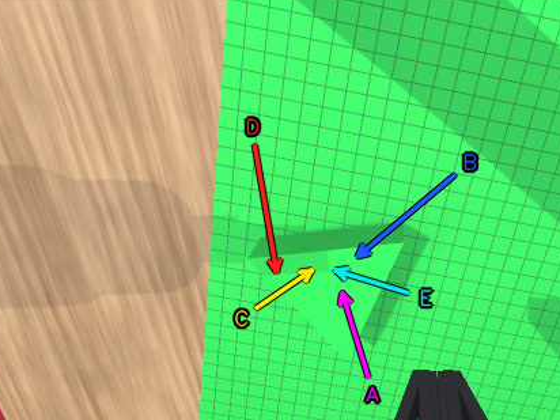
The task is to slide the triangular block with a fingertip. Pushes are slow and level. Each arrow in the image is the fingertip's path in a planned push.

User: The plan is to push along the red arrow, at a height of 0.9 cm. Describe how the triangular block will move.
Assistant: It slides, and turns counterclockwise by about 30° (seen from above).
